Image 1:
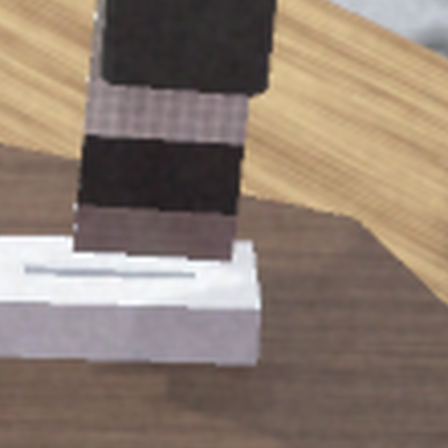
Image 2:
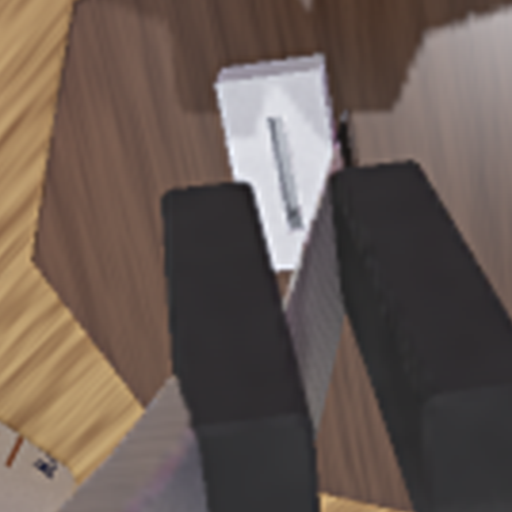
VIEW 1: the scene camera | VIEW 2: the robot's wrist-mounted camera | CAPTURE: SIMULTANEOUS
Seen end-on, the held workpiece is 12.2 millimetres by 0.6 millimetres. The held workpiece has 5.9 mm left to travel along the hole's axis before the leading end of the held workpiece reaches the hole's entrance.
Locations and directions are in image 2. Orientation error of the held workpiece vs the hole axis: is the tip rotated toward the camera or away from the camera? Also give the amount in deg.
Away, 1°

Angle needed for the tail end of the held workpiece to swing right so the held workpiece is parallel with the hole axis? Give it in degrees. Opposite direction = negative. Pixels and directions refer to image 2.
+3

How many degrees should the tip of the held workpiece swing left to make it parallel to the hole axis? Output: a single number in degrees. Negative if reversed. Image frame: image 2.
+3

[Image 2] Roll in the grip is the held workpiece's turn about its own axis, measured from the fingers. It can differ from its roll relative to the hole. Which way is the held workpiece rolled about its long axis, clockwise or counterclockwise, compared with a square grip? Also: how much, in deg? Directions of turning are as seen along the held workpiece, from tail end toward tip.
Counterclockwise, 5°

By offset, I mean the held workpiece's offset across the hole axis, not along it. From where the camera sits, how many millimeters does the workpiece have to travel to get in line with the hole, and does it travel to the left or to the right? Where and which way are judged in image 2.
7.1 mm, to the left

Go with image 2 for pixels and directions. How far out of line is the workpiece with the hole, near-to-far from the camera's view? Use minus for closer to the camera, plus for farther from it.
-5.0 mm
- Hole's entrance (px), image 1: (110,271)
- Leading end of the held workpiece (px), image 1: (152,255)
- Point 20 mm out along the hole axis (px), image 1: (123,44)
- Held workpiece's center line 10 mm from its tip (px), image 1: (163,138)
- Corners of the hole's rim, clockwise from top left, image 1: (25,263), (194,268), (196,278), (25,273)
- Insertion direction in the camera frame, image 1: [0.04, 0.90, 0.44]
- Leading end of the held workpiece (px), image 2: (356,165)
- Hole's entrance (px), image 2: (285,174)
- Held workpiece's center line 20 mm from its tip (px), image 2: (334,246)
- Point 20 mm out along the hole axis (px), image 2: (265,259)
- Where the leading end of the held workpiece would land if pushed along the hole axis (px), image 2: (358,143)
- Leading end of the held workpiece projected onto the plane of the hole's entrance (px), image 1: (148,322)

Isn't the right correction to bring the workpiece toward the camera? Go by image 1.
No

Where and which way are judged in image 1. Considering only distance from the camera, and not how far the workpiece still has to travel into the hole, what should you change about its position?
Move it farther from the camera
